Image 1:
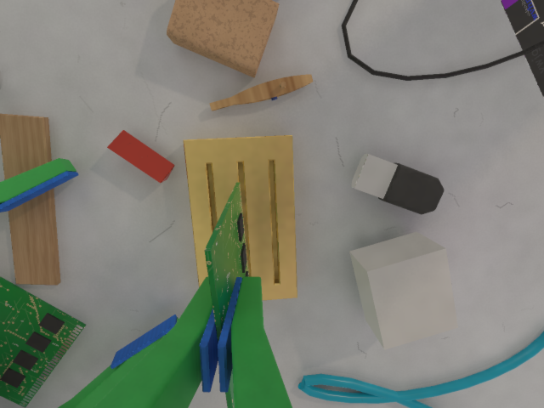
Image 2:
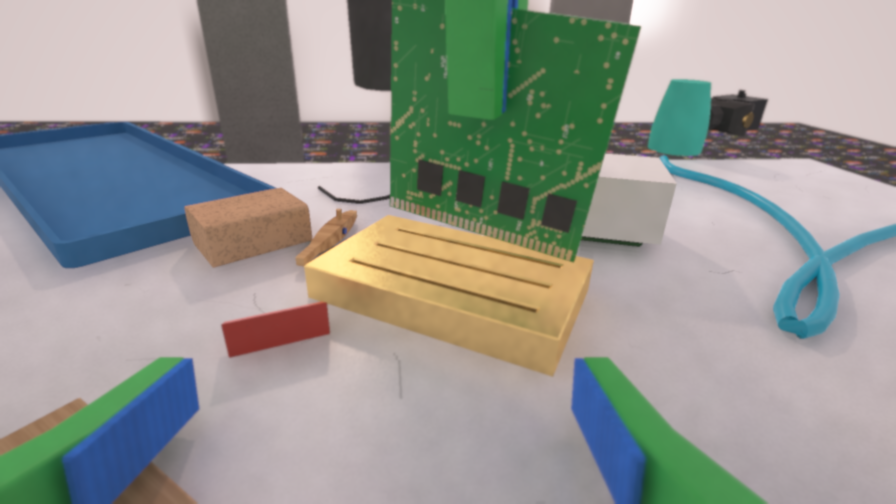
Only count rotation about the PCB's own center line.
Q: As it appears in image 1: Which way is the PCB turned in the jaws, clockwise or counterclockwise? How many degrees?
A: 3° counterclockwise
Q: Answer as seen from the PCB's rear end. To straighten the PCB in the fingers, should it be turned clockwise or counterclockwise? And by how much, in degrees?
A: 3° clockwise
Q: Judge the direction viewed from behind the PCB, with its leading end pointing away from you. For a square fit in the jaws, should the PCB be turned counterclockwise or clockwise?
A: clockwise
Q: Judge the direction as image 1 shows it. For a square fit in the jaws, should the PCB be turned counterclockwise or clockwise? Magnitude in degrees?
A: 3° clockwise
